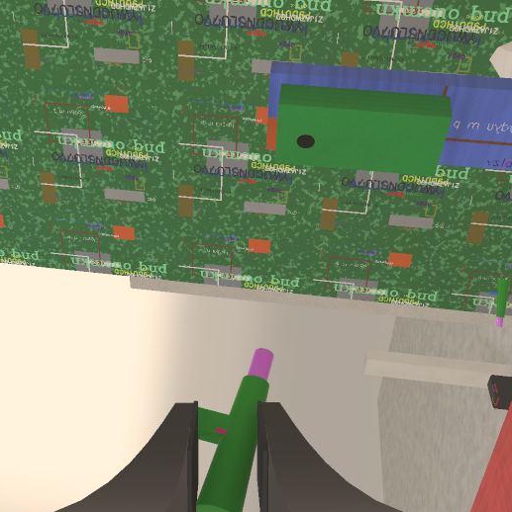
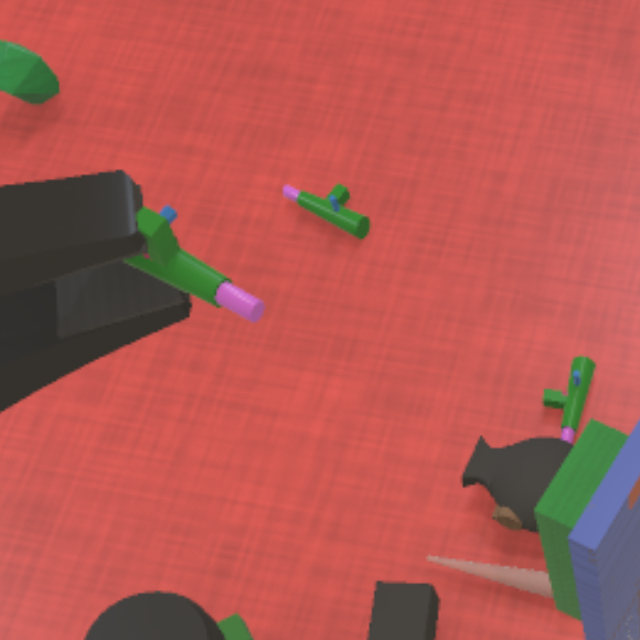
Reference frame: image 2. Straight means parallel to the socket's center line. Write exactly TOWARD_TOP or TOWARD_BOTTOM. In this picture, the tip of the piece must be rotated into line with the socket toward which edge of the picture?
TOWARD_TOP

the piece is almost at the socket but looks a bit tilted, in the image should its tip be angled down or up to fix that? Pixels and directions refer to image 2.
its tip should be angled up.

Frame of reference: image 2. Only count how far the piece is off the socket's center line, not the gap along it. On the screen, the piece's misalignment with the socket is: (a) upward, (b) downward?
(a) upward

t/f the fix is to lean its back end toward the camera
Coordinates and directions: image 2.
false

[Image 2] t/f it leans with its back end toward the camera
true

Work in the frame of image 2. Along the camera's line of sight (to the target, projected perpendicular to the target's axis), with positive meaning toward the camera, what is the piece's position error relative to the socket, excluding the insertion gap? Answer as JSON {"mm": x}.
{"mm": 3.2}

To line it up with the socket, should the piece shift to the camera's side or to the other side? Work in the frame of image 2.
the other side
